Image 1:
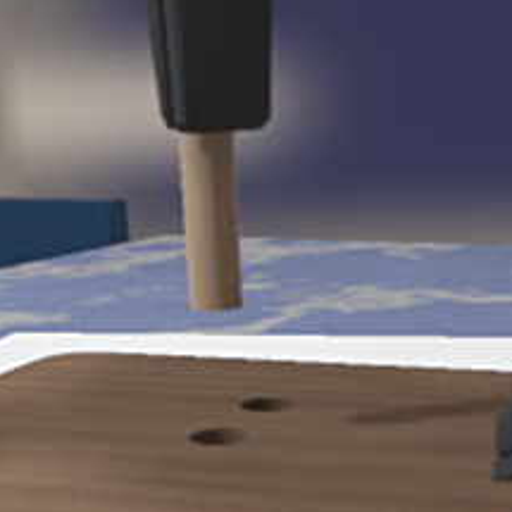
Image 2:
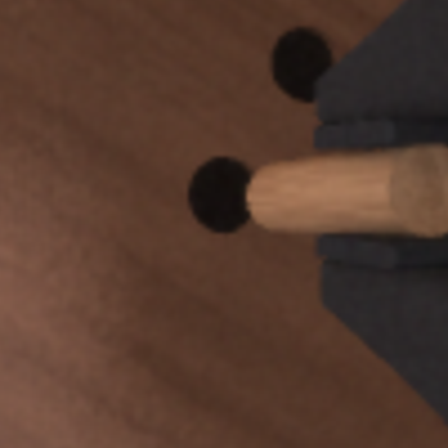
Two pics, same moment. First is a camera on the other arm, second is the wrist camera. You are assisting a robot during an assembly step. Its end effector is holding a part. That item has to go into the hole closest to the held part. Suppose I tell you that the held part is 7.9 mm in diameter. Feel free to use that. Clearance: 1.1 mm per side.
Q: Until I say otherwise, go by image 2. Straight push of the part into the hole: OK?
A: Yes. It's lined up and straight, so slide it straight in.
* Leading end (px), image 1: [216, 306]
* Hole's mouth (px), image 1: [220, 436]
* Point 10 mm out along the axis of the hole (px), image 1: [216, 374]
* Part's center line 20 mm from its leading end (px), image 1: [208, 168]
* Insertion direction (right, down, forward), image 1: [0.03, 0.93, 0.36]
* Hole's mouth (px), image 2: [226, 194]
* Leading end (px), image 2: [279, 196]
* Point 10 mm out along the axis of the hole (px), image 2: [248, 193]
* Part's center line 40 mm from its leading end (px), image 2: [427, 189]
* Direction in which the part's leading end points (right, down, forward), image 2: [-0.18, 0.05, 0.98]
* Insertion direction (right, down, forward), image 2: [-0.18, 0.05, 0.98]
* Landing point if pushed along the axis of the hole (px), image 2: [230, 199]
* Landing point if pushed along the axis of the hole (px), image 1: [224, 437]
